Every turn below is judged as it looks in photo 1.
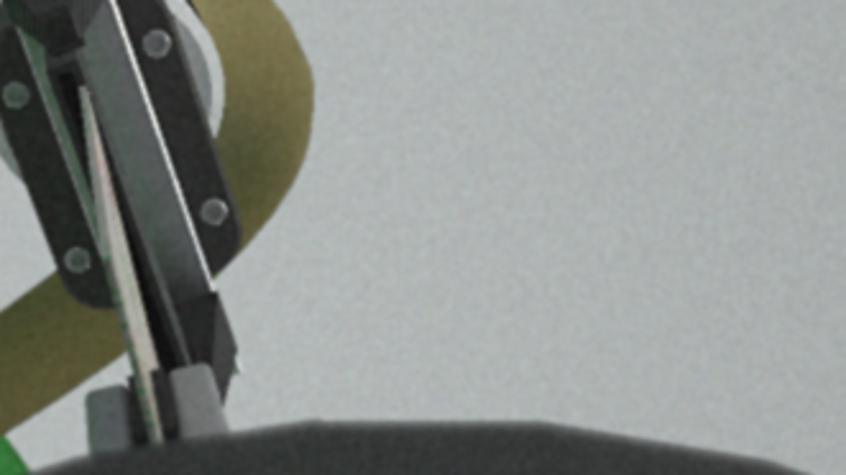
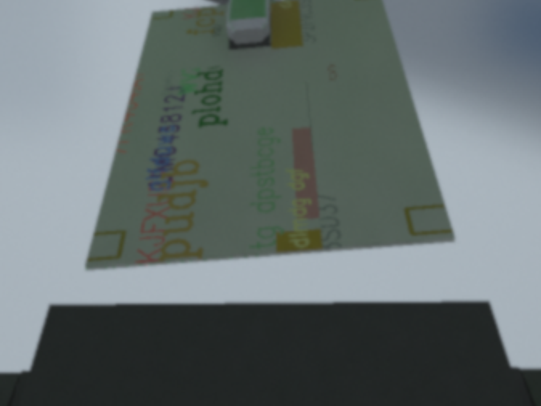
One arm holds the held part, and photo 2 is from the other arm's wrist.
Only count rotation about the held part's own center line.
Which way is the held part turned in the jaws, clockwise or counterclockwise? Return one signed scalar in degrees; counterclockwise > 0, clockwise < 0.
0.0
